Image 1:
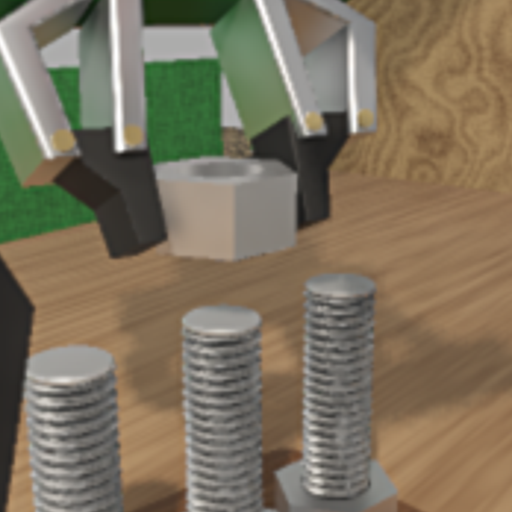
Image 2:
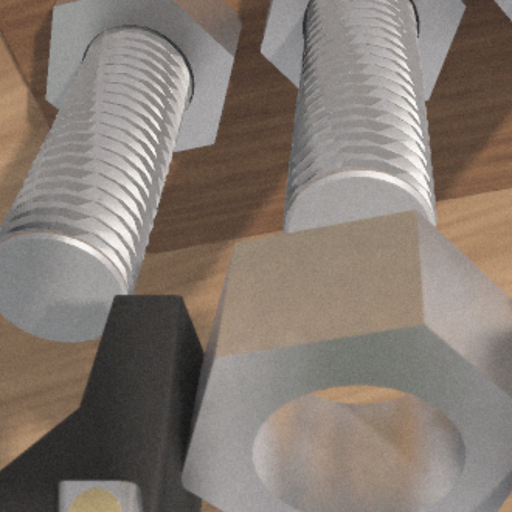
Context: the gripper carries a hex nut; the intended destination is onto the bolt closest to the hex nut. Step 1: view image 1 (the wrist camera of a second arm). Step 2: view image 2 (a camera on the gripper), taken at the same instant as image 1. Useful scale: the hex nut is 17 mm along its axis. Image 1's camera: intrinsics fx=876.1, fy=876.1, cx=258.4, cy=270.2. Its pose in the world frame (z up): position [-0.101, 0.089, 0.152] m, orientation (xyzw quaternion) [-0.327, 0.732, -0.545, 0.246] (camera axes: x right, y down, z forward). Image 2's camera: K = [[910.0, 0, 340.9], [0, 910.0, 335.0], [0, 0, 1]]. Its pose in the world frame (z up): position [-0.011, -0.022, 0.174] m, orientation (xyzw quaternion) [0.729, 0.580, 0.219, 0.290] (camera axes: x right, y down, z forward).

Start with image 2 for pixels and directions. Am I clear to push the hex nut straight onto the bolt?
Yes. It's lined up and straight, so guide it straight on.
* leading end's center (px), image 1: (220, 240)
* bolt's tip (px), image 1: (221, 317)
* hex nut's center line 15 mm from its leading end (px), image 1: (219, 178)
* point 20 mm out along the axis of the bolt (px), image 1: (220, 237)
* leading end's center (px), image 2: (359, 340)
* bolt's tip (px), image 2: (359, 237)
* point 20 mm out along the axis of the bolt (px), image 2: (359, 346)
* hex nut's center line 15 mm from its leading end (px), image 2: (358, 443)
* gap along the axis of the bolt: 19.2 mm
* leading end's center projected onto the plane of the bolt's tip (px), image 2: (360, 236)
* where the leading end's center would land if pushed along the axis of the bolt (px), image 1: (222, 317)
